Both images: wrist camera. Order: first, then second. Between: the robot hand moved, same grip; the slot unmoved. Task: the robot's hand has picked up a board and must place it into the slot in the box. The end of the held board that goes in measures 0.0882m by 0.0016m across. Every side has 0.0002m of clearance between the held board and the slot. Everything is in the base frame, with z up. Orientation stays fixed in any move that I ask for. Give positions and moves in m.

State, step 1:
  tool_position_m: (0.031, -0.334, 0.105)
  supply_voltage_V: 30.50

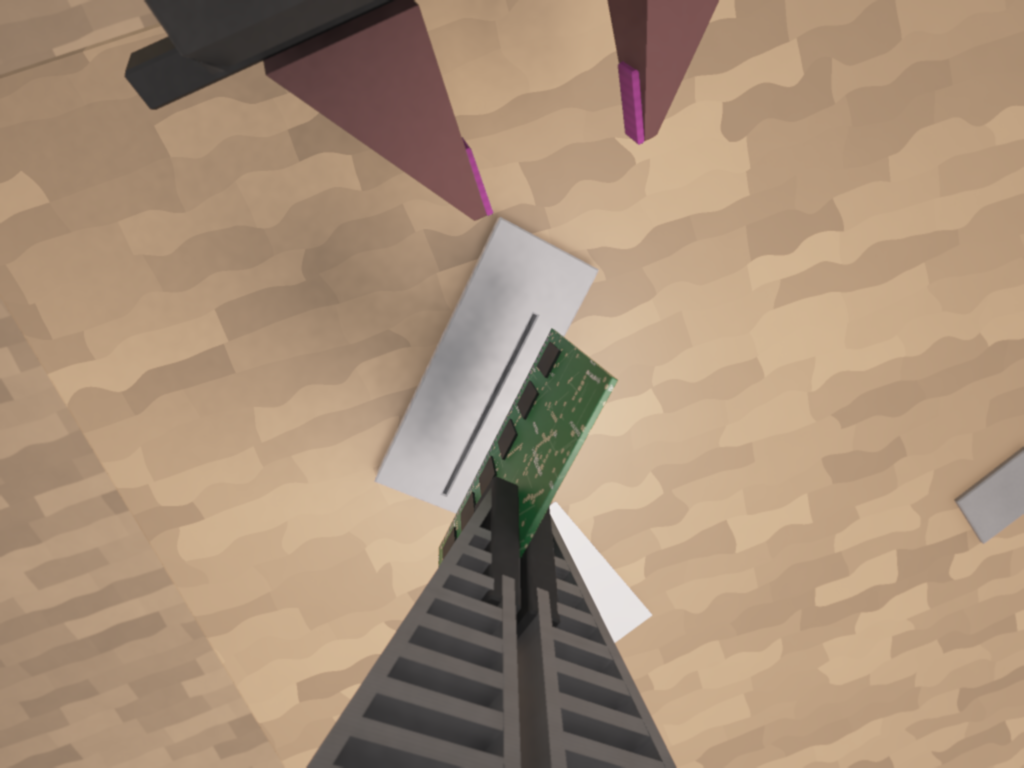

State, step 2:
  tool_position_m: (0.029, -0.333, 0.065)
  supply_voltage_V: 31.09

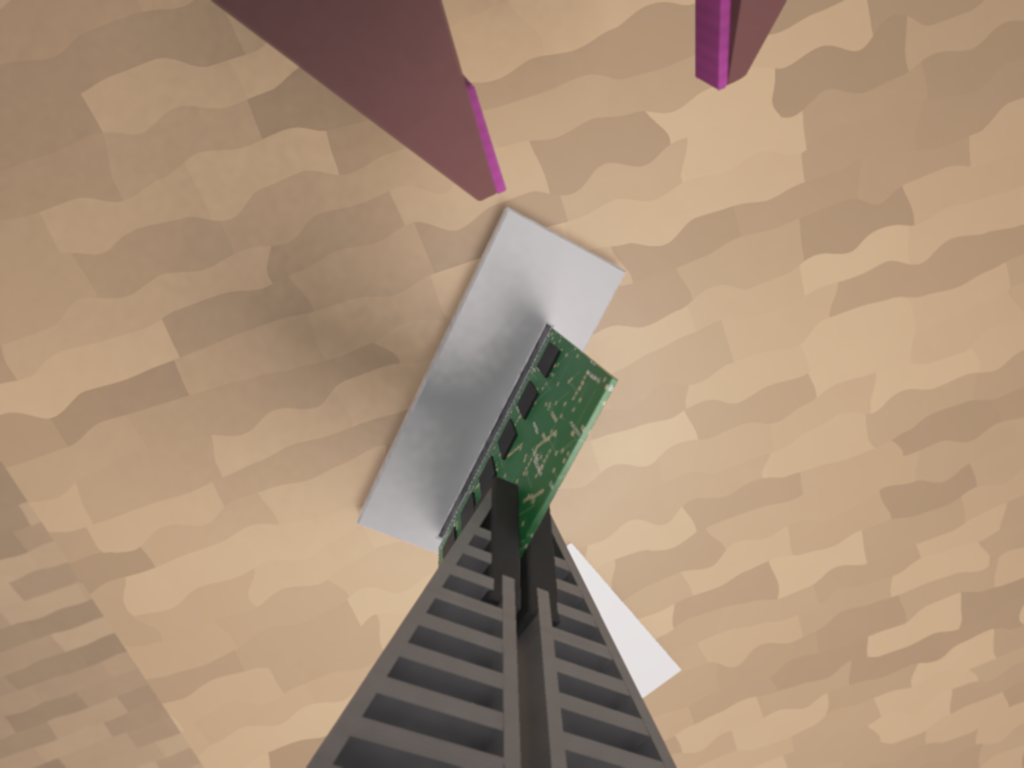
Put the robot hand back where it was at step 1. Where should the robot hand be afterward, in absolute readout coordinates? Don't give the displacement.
(0.031, -0.334, 0.105)
